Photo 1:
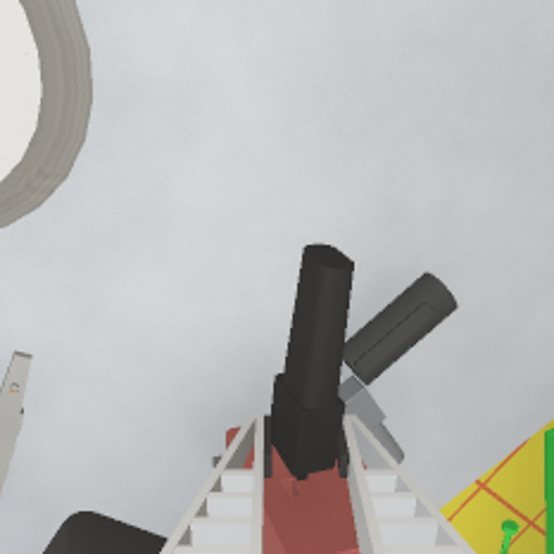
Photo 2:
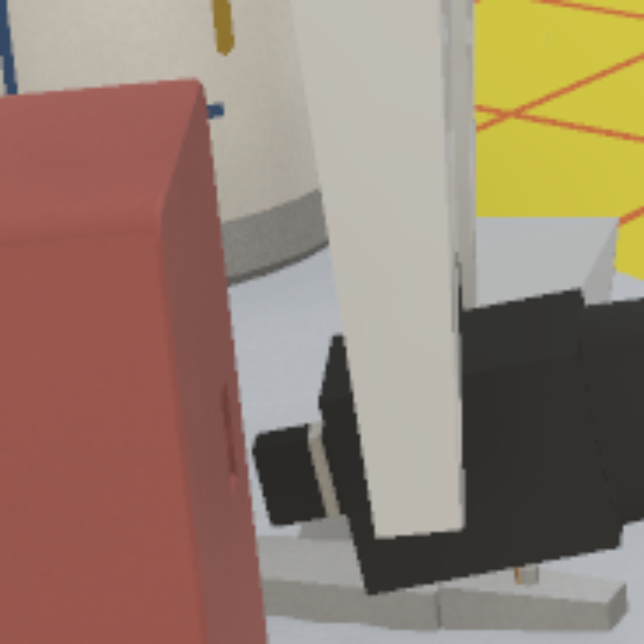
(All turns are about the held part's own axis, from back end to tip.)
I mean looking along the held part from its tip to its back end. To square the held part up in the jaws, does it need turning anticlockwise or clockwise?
Anticlockwise
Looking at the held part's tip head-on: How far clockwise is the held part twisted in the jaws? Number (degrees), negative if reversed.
+21
